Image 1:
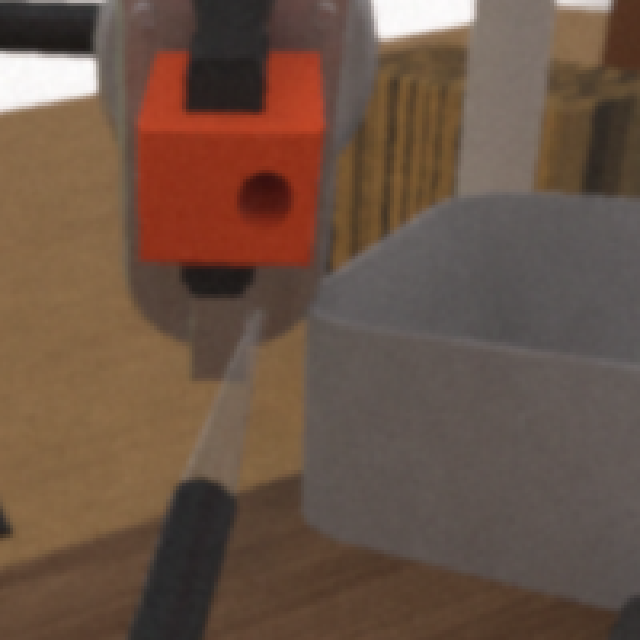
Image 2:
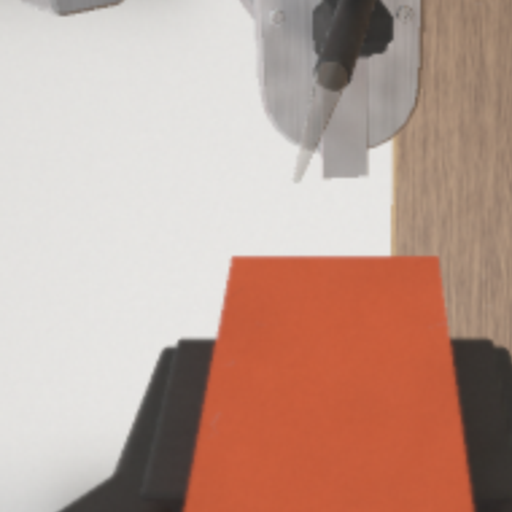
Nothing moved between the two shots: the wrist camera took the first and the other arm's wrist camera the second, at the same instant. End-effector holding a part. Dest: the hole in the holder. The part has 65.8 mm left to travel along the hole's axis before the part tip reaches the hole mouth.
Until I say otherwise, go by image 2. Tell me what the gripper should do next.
Swing the part's rear end 9° to the left and 9° away from the viewer, pivoting on its tip. Shift the part 0.88 cm to the right. Then slide it straight in.
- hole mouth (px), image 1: (264, 201)
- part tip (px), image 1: (259, 312)
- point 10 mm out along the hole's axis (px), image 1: (263, 221)
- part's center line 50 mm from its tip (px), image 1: (188, 557)
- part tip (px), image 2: (296, 180)
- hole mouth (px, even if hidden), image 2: (337, 400)
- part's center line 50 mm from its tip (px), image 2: (339, 53)
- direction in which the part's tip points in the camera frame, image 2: [-0.16, 0.73, -0.66]
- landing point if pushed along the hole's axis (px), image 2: (275, 397)
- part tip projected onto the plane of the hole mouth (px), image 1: (265, 152)
